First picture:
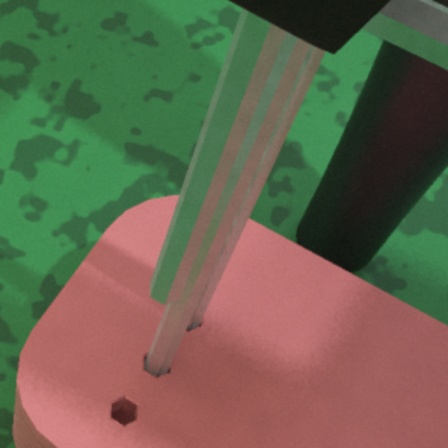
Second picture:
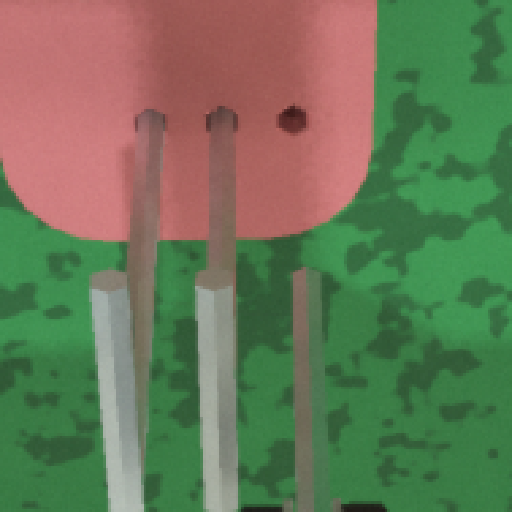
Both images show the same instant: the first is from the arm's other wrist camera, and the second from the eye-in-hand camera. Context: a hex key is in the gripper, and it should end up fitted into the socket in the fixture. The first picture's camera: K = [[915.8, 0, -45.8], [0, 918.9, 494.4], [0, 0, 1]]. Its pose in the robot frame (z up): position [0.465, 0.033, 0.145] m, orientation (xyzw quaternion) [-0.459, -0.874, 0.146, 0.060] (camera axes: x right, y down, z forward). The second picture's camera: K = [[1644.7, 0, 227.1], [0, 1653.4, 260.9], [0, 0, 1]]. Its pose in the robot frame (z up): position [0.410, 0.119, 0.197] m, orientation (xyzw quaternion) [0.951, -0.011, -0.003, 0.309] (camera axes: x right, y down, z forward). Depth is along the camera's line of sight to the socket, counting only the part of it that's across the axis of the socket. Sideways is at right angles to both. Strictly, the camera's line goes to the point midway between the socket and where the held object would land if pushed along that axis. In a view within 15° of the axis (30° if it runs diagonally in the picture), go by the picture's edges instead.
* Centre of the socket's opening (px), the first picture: (124, 410)
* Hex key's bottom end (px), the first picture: (164, 291)
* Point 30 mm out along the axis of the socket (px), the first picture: (170, 287)
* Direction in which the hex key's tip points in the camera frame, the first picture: [0.02, 0.33, 0.94]
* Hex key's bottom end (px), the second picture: (306, 278)
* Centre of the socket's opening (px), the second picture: (293, 121)
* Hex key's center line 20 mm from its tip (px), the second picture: (310, 412)
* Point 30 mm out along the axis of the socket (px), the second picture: (303, 279)
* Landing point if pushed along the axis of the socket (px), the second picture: (295, 124)
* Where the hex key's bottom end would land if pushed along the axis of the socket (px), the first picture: (120, 411)

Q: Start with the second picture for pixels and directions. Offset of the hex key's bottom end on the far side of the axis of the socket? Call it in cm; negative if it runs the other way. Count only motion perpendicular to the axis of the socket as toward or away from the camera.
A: 0.04

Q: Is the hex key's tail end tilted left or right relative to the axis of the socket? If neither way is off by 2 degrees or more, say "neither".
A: neither

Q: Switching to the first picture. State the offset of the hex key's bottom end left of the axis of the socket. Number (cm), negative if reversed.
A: 0.04
